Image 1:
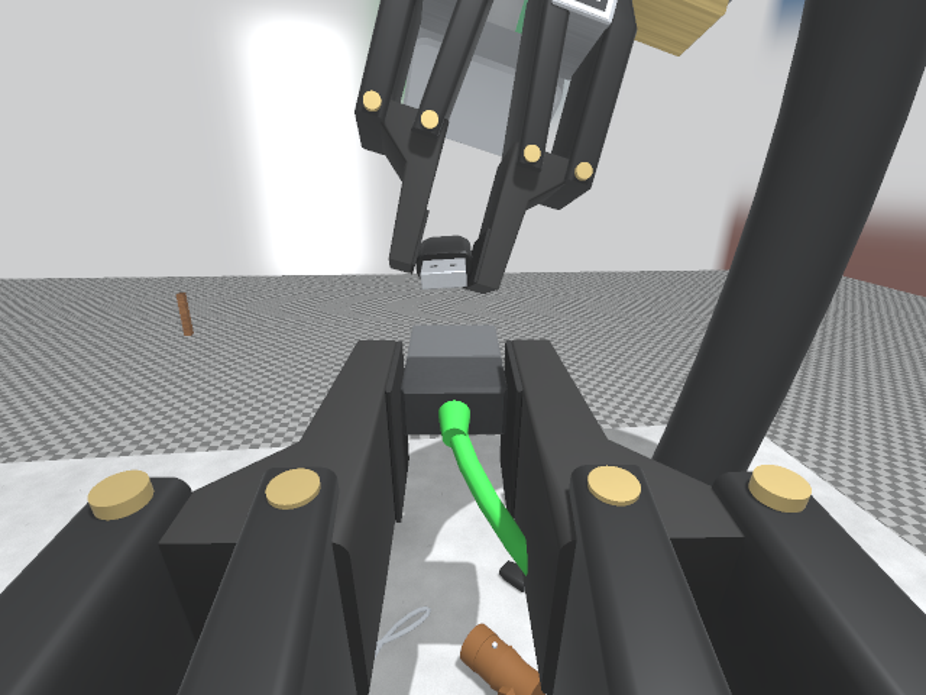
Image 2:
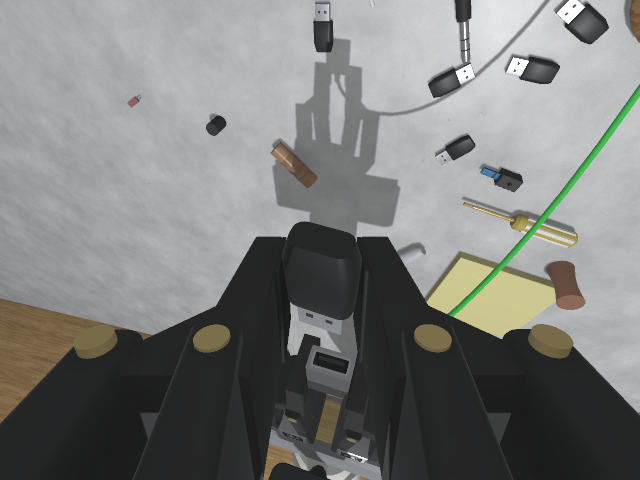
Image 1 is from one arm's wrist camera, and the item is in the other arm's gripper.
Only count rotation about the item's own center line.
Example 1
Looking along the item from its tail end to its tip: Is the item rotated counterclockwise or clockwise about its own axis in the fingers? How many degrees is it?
clockwise, 20°
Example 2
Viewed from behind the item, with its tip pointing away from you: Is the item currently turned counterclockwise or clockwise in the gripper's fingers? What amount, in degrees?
clockwise, 20°
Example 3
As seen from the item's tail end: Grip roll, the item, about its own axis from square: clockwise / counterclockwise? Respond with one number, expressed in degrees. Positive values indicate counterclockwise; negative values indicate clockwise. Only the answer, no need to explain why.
-20
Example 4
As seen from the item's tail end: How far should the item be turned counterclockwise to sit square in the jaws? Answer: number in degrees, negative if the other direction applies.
20
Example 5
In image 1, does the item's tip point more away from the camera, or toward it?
toward
